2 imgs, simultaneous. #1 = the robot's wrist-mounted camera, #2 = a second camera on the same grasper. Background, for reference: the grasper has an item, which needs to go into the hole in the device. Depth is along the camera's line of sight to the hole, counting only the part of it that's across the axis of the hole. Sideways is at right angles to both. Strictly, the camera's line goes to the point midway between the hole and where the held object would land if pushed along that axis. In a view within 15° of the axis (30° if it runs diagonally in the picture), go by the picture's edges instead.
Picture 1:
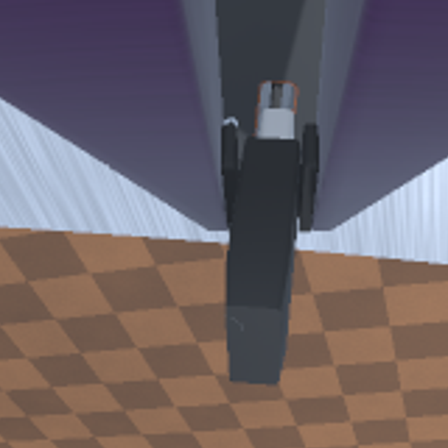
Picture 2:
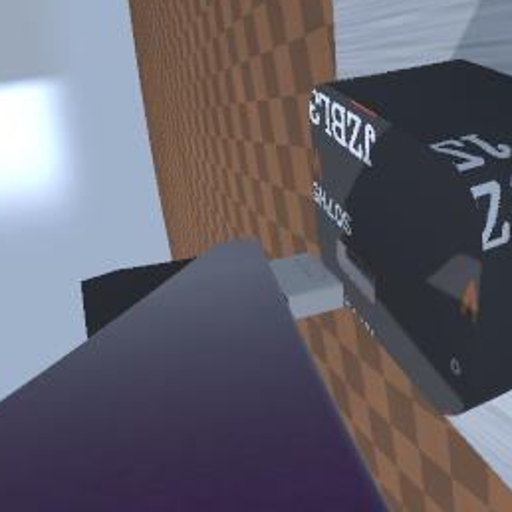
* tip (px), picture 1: (277, 140)
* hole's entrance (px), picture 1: (275, 116)
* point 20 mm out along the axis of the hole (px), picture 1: (269, 214)
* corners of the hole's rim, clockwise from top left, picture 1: (262, 80), (296, 84), (287, 149), (254, 146)
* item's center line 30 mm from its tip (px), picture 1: (259, 300)
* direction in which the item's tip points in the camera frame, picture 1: [0.09, -0.83, 0.54]
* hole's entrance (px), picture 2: (354, 269)
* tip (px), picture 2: (326, 278)
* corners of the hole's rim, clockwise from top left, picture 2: (336, 237), (374, 278), (374, 304), (337, 262)
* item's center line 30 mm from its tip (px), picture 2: (136, 317)
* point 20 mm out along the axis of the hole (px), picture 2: (232, 301)
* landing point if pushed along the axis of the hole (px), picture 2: (353, 270)
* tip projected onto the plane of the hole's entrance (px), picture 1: (278, 120)
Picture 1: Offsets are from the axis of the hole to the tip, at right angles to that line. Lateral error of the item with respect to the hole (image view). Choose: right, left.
Right
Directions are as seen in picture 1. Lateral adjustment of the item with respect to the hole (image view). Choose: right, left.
Left
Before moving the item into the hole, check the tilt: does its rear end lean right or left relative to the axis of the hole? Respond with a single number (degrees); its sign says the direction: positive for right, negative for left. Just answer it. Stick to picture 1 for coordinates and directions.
-3
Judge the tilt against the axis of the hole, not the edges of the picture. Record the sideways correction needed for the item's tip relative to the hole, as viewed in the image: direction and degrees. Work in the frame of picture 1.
Left, 3°
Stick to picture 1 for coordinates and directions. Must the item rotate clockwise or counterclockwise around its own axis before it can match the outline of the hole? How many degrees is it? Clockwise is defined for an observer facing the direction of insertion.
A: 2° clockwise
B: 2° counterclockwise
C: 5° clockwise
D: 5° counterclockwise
C
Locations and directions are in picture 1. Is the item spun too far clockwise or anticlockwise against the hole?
anticlockwise
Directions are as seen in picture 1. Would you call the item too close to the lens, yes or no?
No
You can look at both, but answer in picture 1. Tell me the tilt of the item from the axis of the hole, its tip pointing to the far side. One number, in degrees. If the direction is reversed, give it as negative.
1
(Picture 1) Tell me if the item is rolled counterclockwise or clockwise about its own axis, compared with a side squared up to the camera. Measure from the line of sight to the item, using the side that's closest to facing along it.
counterclockwise
